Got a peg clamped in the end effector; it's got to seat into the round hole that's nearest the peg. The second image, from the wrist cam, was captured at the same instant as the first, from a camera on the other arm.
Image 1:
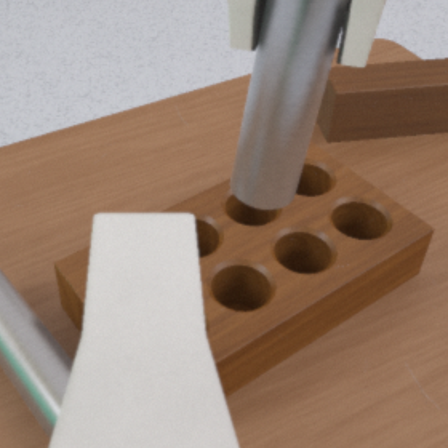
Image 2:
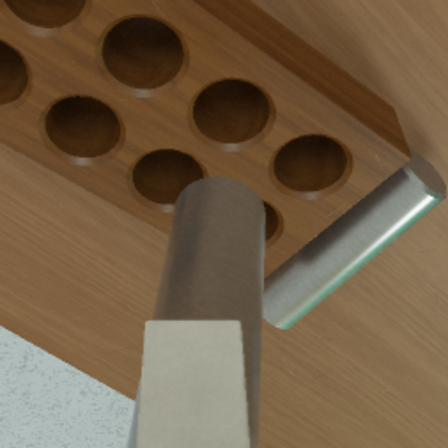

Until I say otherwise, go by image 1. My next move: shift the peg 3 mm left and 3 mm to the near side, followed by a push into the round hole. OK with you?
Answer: No. Swing the peg's back end 5.7° left and 4.0° to the near side, pivoting on its tip. Then make that move, and guide it straight in.
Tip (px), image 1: (261, 191)
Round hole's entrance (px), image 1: (241, 284)
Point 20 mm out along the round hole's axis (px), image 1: (245, 244)
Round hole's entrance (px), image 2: (231, 116)
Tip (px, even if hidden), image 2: (220, 210)
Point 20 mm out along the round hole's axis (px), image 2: (233, 161)
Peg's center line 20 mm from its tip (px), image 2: (213, 270)
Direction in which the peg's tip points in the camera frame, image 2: [0.10, -0.57, 0.81]
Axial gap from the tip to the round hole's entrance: 41 mm
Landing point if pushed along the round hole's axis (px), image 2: (217, 106)
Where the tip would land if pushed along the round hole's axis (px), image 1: (251, 278)
